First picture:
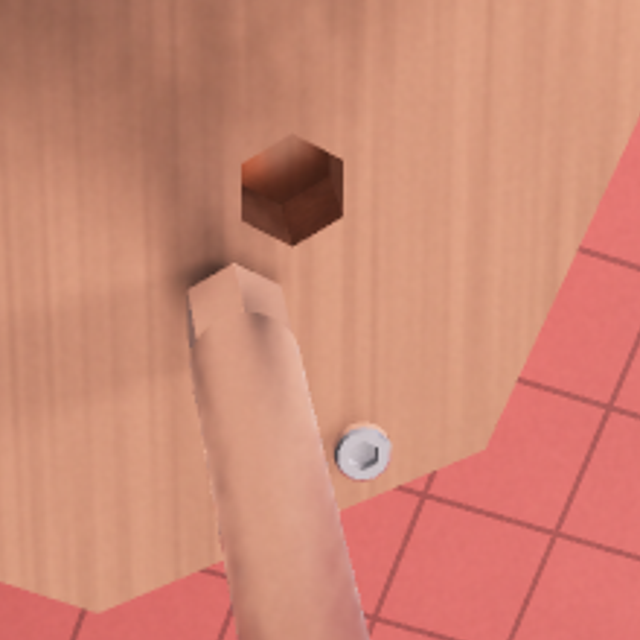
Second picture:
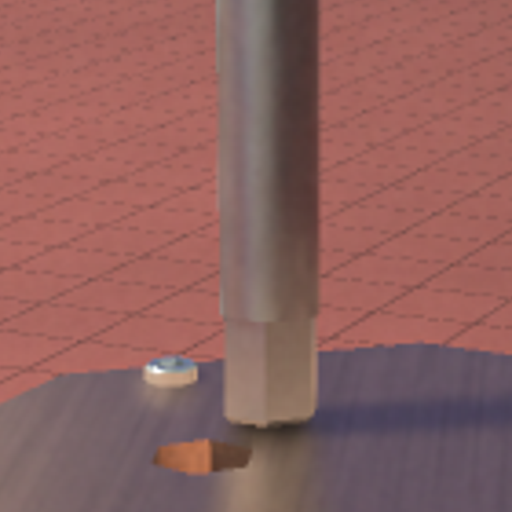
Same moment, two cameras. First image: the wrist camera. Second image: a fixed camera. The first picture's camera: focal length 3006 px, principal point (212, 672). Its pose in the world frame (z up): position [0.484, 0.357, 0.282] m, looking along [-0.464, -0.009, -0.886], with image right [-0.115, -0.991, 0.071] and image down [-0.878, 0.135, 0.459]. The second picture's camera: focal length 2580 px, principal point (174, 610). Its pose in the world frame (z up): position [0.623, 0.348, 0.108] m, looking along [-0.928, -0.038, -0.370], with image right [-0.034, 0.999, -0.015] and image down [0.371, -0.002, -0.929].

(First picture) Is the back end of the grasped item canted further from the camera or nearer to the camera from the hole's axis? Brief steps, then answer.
Tip at (233, 309)
30 mm back along its center line: (269, 479)
If it were straight, that would be at (262, 443)
The difference has a component of 36.9 px further from the camera
At about 11.61 px/mm, that's 36.9 / 11.61 = 3.2 mm
Its back end leans asin(3.2 / 30) = 6° that way, so its tip points nearer to the camera
=> further
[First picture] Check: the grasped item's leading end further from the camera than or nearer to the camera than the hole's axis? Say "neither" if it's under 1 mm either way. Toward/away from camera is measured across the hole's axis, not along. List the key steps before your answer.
The first picture: tip at (233, 309), hole at (292, 190)
The second picture: tip at (271, 417), hole at (202, 456)
Let g be the gap along the axis, d the offset away from the first picture's camera, and s the offset to the right in the first picture
s ≈ -7.5 mm
In the first picture it looks 8.3 mm out along the axis: 0.33 g + 0.94 d + 0.04 s = 8.3
In the second picture it looks 3.6 mm out along the axis: 0.95 g + 0.31 d - 0.03 s = 3.6
Solving: g = 0.6 mm, d = 8.9 mm
=> further
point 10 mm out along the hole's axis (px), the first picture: (303, 228)
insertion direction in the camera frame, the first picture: [-0.07, -0.46, 0.89]
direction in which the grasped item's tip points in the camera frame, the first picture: [-0.09, -0.55, 0.83]
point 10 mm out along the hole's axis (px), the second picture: (201, 351)
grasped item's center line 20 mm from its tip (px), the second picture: (269, 205)
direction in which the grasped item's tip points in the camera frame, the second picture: [0.02, 0.96, 0.27]
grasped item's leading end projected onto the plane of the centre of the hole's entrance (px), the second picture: (271, 423)
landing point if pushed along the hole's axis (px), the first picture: (233, 306)
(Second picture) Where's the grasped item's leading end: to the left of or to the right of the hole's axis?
right
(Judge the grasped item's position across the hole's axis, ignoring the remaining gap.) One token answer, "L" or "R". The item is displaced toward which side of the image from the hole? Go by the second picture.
R
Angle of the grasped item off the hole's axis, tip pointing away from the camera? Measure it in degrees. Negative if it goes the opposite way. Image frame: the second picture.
-6
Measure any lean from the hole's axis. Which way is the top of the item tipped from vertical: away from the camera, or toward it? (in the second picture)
away
